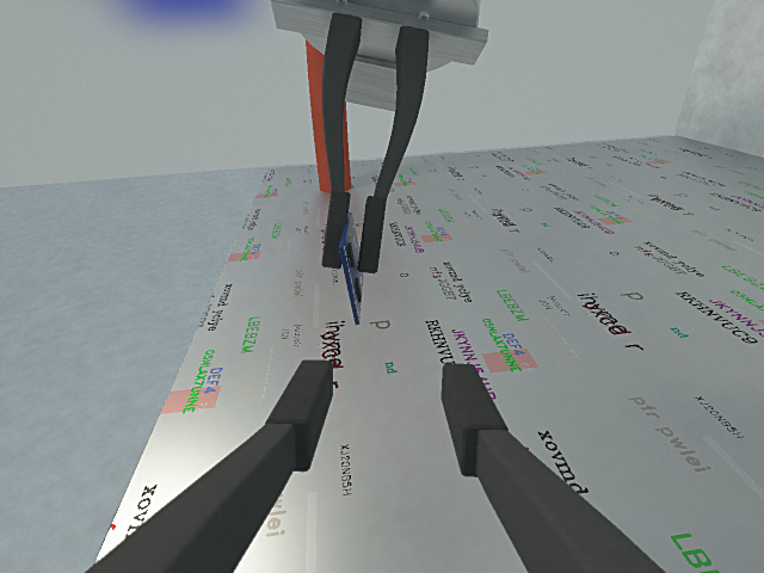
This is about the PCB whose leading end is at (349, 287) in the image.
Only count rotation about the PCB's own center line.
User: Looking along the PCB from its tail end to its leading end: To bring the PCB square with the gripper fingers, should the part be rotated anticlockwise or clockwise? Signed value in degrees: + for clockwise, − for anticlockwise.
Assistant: -19
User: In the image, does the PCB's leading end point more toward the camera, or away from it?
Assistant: Toward
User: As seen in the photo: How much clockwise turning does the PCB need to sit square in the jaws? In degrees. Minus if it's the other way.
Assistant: 19
